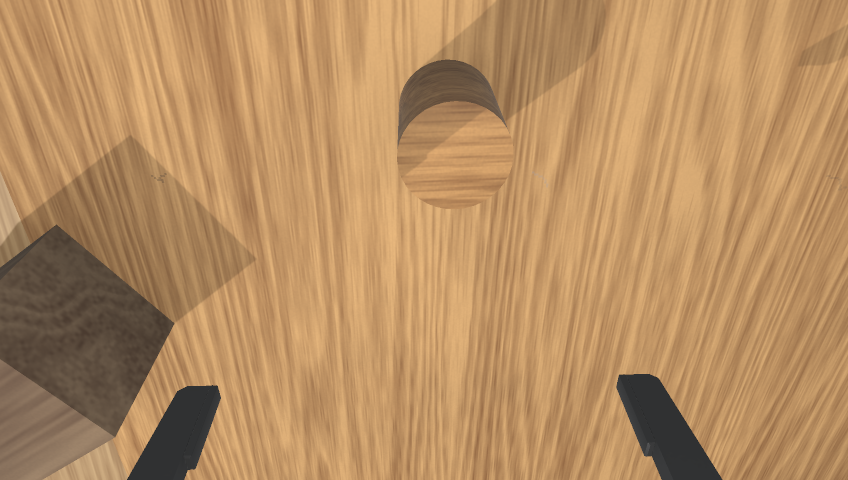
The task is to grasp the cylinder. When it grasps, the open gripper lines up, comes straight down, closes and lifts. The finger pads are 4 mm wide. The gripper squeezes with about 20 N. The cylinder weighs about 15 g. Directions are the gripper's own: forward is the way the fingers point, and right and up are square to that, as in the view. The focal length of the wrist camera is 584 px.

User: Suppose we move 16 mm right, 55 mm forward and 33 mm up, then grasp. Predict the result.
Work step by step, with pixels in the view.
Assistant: Open fingertips: [311, 152] and [634, 145]
Their height above the table: 24 mm
Way in: clear.
The fingers overlap it by 13 mm from their tips.
Width at the pads: 28 mm
Once gripped, the pads press on it about 5° from head-on.
Weight: about 15 g
Center of mass: [450, 130], 3 mm horizontally from the middle of where it's gripped
The pads can hold that.
Answer: It's held firmly, and lifts cleanly.

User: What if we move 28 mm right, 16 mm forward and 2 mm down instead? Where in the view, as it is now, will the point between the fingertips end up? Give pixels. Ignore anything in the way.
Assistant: [532, 339]

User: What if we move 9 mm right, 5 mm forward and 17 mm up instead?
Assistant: [461, 310]

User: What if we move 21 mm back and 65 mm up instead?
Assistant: [413, 152]

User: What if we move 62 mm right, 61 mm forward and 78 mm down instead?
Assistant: [583, 409]

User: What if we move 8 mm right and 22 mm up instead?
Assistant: [455, 307]
